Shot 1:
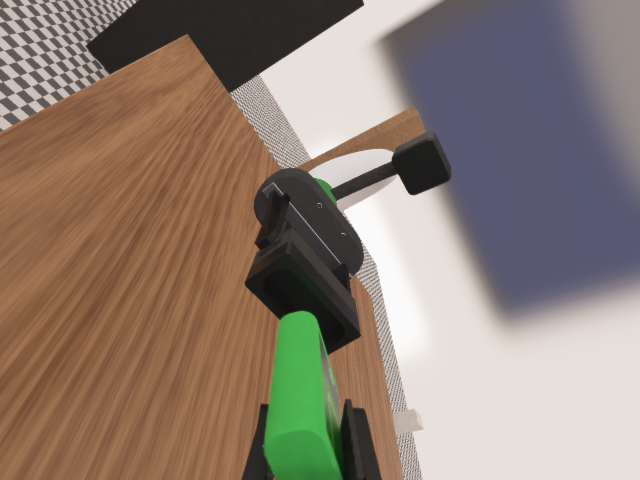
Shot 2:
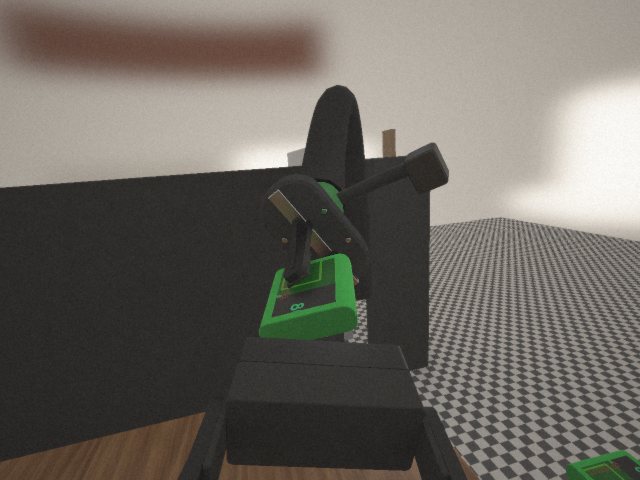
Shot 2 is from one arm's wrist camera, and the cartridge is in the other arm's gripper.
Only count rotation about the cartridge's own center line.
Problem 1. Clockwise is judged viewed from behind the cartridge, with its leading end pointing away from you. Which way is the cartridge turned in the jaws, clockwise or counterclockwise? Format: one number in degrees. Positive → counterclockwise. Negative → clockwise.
21

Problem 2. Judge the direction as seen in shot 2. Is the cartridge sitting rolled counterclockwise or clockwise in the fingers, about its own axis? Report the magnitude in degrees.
21° clockwise

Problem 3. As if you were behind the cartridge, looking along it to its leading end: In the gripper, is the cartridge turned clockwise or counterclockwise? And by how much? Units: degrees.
21° counterclockwise

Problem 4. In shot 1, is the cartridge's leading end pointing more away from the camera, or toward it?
away
